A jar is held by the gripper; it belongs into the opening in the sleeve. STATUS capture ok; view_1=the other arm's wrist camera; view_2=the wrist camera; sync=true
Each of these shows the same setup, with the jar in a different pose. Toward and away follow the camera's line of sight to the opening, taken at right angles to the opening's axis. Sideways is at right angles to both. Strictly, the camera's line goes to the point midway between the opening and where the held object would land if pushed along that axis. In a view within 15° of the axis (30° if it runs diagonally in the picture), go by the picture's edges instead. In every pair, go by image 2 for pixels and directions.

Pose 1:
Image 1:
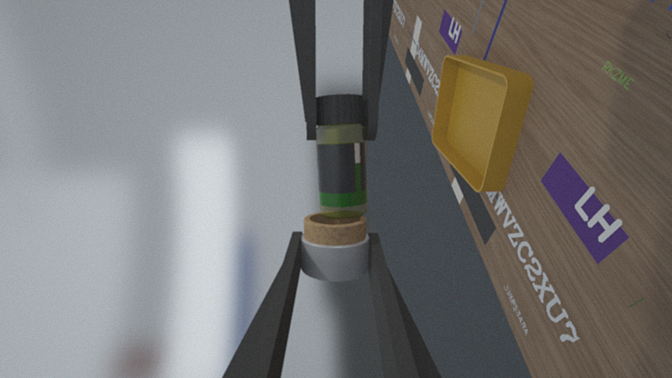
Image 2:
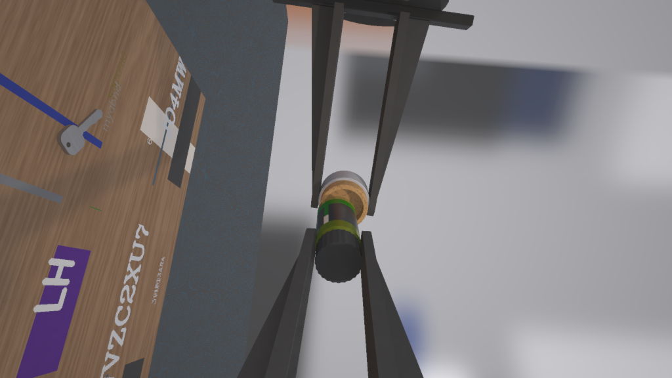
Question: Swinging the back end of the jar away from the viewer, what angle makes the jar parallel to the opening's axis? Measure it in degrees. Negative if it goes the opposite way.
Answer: 0
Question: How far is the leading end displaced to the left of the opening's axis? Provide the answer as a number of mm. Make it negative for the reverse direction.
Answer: 4.3
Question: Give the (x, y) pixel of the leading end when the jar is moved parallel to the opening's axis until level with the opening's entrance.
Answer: x=336, y=211
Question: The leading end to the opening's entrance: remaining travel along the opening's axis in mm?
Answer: 0.6 mm

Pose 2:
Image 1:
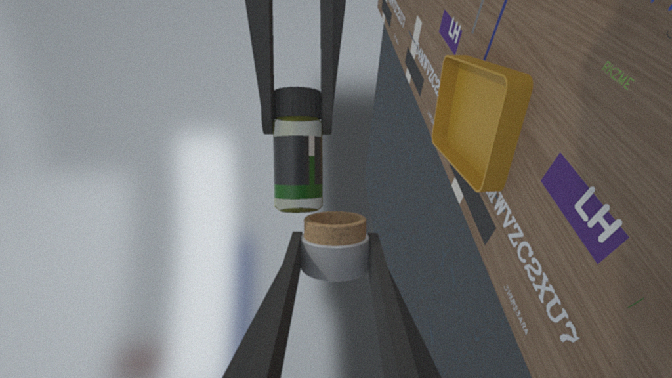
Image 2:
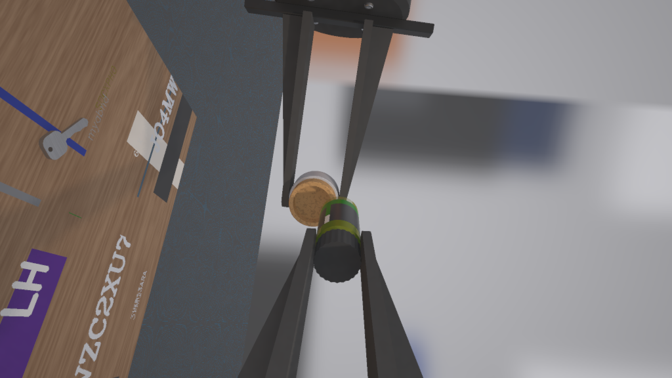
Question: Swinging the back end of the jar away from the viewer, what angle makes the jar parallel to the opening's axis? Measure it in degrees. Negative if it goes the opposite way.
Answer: -5
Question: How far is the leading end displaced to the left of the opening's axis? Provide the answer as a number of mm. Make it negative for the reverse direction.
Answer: -16.9
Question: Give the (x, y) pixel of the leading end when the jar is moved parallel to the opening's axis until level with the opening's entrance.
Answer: x=339, y=211
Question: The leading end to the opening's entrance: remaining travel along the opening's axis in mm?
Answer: 3.3 mm

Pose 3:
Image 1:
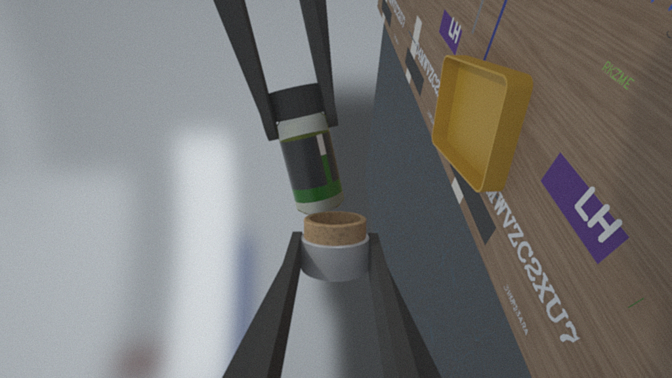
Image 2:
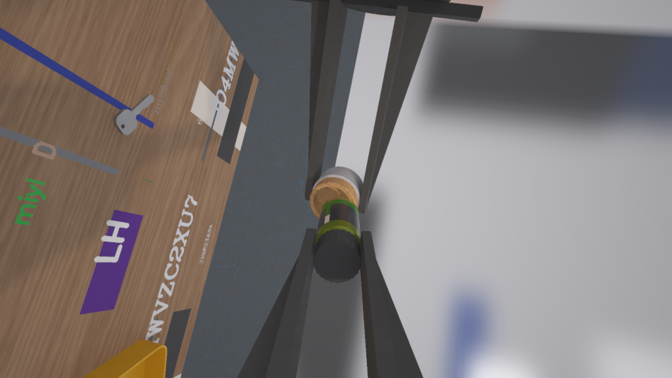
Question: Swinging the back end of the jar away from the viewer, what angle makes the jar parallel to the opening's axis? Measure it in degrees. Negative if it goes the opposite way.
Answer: 10
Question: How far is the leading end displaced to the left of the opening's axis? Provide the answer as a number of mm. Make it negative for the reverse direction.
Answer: -6.6
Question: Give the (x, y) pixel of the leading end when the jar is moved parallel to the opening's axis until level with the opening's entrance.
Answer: x=341, y=209
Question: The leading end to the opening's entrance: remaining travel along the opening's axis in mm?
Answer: 4.8 mm

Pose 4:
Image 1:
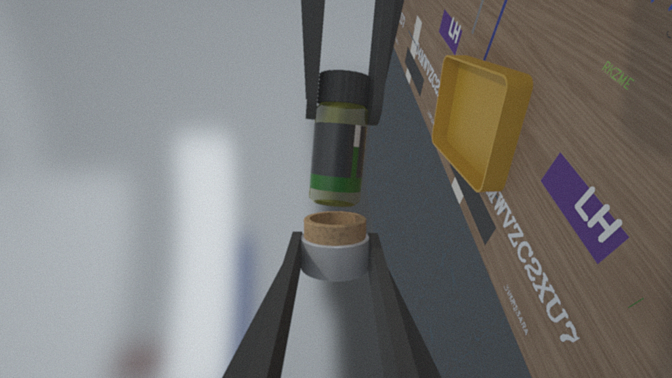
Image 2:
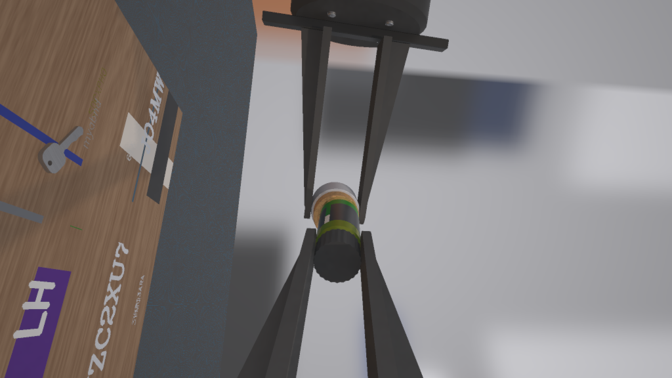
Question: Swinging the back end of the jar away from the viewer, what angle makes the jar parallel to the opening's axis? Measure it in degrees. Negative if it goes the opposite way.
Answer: -1
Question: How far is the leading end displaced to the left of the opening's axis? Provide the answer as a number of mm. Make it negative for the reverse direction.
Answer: -2.3
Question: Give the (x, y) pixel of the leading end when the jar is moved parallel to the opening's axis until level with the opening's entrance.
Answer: x=338, y=207
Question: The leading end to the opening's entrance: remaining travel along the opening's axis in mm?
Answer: 8.4 mm
